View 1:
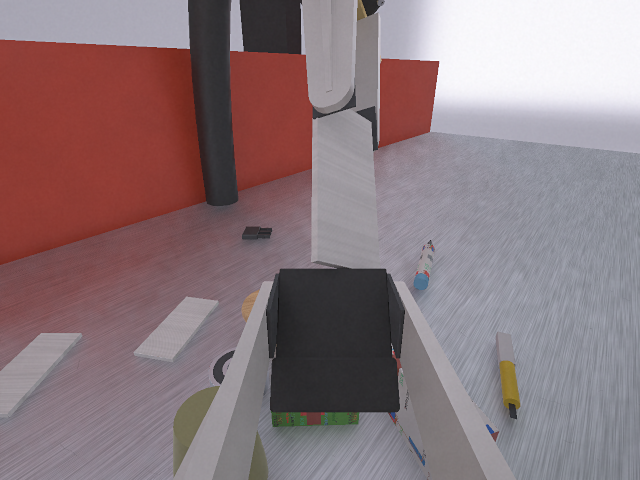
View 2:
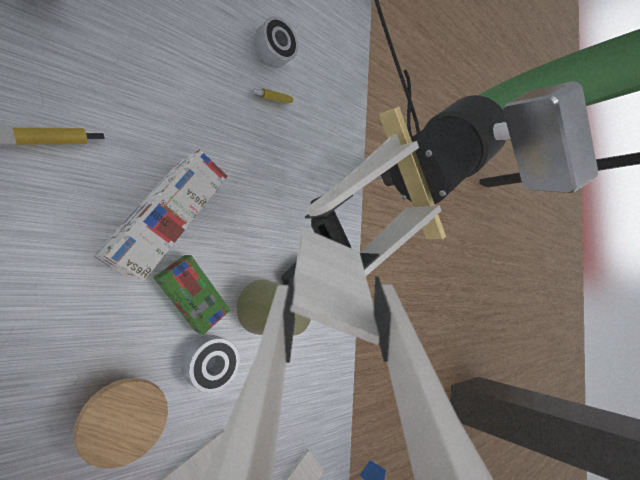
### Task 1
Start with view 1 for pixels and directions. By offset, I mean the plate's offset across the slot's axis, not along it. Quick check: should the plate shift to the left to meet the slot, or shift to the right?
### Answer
It should shift to the left.
